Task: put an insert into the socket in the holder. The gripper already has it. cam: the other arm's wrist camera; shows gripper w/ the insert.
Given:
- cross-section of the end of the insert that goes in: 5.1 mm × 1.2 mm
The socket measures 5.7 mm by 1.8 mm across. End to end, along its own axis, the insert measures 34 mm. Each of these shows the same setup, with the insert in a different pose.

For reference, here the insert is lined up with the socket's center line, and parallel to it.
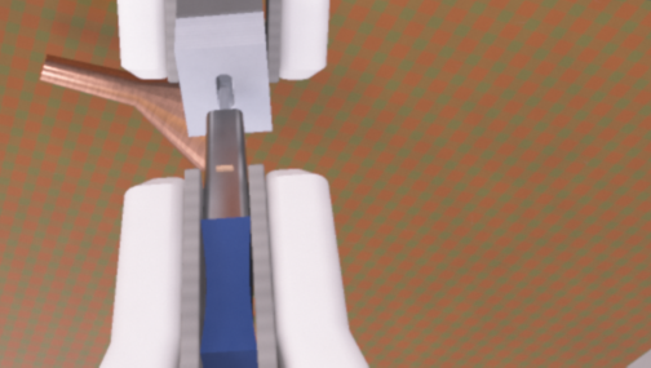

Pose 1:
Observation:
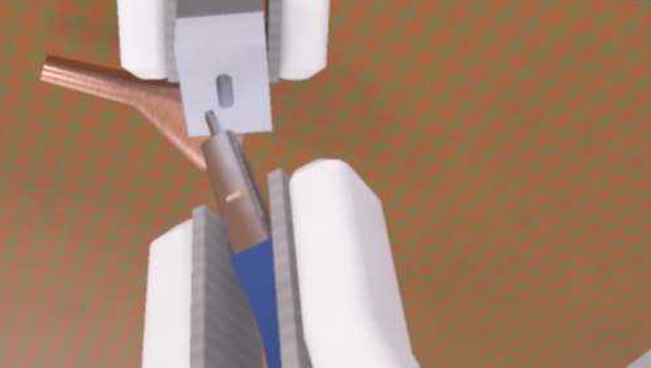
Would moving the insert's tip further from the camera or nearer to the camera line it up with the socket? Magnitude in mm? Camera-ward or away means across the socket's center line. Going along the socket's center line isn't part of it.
nearer, 1 mm
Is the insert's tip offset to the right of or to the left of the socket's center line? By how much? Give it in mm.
left, 1 mm
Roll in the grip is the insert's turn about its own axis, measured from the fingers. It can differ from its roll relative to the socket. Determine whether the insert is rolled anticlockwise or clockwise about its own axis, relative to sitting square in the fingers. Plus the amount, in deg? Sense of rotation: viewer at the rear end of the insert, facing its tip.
clockwise, 14 degrees
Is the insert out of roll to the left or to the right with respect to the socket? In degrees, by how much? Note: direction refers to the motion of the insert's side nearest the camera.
left, 17 degrees
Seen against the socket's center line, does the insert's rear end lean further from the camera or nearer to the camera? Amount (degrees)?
0 degrees
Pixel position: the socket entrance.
[225, 92]

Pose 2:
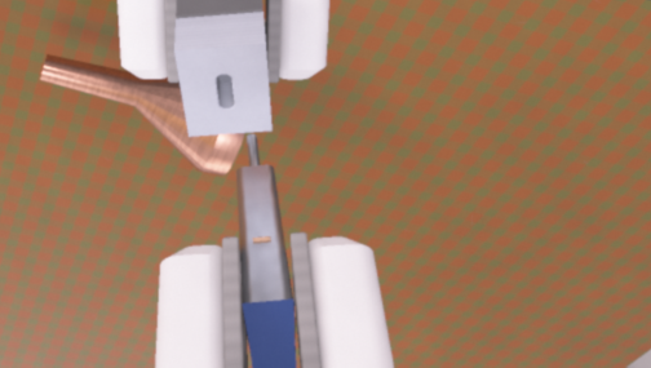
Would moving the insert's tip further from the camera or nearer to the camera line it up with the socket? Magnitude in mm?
nearer, 1 mm
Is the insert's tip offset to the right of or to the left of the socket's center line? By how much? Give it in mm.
right, 3 mm
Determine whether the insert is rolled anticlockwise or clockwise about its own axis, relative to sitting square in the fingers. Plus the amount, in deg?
0 degrees
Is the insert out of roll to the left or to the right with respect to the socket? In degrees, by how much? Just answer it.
0 degrees
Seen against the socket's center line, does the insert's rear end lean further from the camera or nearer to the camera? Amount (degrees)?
further, 8 degrees
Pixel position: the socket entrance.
[225, 92]

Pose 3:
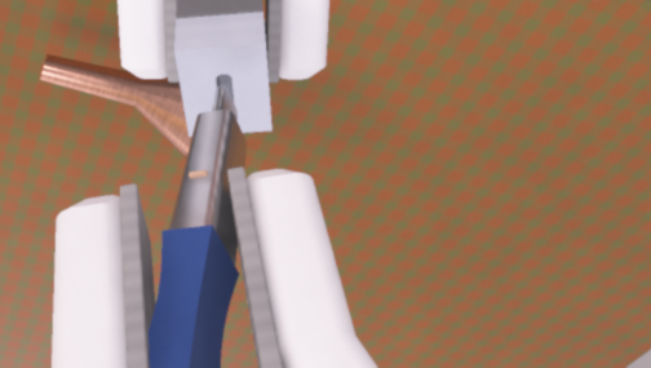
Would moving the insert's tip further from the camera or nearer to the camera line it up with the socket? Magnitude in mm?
further, 4 mm
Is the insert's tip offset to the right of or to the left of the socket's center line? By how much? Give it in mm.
0 mm
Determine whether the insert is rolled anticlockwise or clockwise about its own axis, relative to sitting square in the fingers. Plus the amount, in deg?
anticlockwise, 14 degrees
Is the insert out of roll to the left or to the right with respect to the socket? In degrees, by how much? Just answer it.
left, 14 degrees
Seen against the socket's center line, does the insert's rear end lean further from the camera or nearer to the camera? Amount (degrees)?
0 degrees
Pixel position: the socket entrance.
[225, 92]

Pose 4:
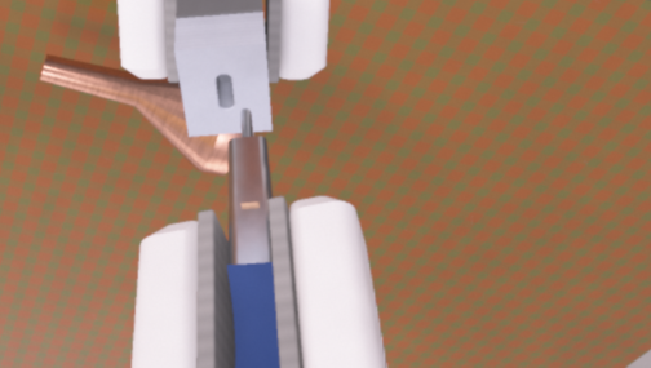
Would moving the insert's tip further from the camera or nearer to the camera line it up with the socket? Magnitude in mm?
further, 2 mm
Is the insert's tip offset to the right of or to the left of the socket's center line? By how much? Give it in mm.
right, 2 mm
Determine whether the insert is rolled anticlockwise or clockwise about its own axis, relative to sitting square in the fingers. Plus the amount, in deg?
clockwise, 11 degrees
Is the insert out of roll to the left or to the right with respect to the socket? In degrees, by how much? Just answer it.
0 degrees
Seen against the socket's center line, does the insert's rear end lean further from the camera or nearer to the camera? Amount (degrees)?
further, 3 degrees
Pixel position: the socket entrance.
[225, 92]

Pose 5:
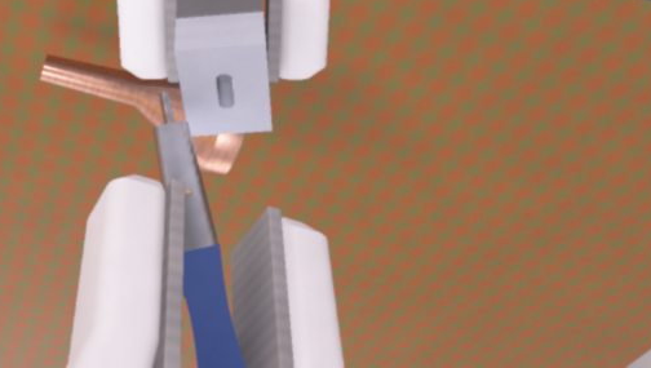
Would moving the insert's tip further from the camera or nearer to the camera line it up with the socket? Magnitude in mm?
nearer, 1 mm
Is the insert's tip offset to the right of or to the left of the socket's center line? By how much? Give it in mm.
left, 7 mm
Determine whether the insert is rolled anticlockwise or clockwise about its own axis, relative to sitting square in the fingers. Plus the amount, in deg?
anticlockwise, 28 degrees
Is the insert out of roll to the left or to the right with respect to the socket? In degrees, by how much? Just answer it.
right, 1 degree
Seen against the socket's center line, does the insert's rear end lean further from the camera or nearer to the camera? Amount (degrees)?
further, 13 degrees
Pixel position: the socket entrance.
[225, 92]

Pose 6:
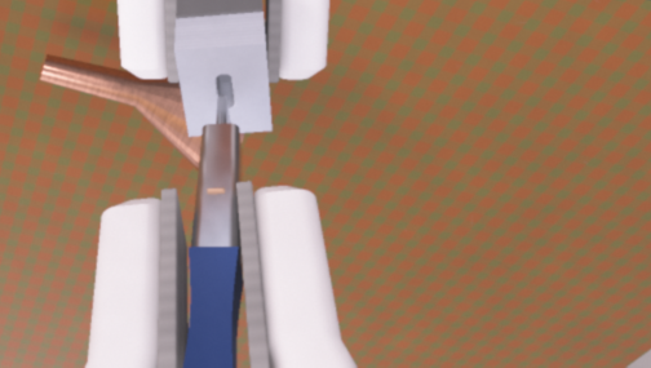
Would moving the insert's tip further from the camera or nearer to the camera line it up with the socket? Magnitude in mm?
0 mm
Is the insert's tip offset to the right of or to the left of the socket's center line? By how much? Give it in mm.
0 mm
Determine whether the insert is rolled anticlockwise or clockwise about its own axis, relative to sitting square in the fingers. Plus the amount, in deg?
0 degrees
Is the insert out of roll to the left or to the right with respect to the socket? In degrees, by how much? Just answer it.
0 degrees
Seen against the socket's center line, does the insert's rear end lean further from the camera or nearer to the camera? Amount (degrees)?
further, 7 degrees
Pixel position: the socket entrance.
[225, 92]
